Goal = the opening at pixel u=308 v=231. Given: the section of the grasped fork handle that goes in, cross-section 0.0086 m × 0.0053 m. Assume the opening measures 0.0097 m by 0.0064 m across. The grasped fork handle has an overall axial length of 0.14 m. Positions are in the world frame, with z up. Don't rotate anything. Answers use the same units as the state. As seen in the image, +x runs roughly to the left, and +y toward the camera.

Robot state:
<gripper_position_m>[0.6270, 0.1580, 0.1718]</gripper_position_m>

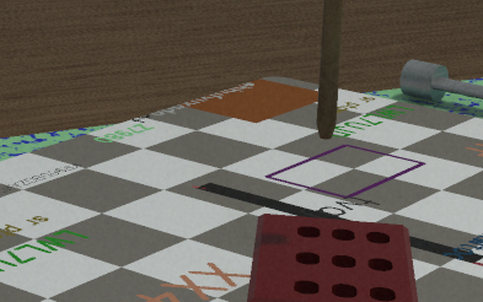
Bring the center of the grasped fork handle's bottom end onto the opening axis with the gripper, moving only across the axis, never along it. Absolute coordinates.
[0.6292, 0.1525, 0.1718]
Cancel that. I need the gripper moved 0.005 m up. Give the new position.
[0.6270, 0.1580, 0.1768]
